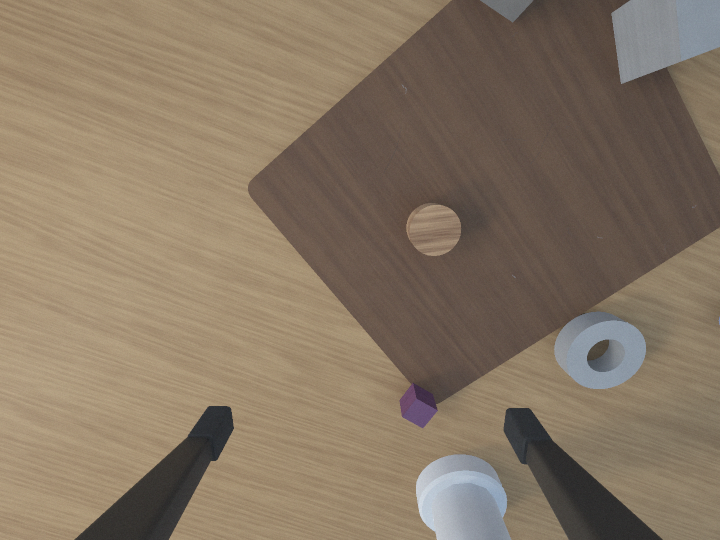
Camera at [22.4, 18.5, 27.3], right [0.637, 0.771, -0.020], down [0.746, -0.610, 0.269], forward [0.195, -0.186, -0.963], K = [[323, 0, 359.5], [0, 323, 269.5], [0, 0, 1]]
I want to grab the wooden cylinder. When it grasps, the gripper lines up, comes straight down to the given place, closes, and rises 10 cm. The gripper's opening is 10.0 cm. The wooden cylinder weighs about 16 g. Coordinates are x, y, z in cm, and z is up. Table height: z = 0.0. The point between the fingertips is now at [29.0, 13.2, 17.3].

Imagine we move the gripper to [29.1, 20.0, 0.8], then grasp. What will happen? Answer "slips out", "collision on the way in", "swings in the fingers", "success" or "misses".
success

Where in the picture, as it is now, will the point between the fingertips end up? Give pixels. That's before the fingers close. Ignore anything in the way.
[432, 232]

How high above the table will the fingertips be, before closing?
0.8 cm

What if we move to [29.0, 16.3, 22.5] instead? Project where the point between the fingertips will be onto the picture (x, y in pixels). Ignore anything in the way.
[491, 523]

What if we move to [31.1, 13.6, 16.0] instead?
[406, 424]
